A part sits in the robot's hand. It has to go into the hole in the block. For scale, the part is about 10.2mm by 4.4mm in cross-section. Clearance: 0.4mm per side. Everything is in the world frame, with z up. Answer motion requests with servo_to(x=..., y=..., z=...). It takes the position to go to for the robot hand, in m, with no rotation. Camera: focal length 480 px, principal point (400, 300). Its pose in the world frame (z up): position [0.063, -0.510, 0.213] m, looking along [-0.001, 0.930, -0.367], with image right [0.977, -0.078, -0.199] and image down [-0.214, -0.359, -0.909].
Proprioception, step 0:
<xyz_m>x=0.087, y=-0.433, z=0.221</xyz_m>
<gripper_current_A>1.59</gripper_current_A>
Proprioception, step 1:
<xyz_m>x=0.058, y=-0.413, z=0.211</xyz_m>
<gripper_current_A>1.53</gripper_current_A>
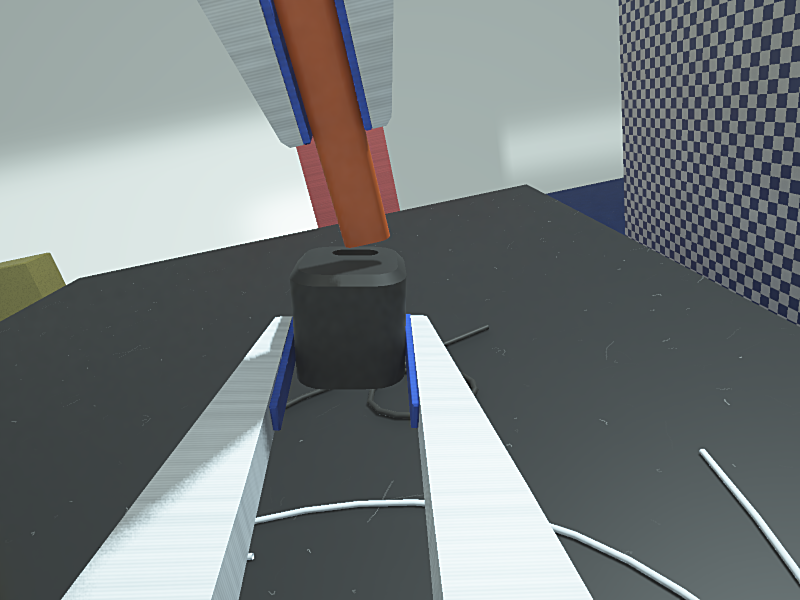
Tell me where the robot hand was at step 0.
x=0.087, y=-0.433, z=0.221
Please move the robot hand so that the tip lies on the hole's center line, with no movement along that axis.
servo_to(x=0.055, y=-0.406, z=0.212)
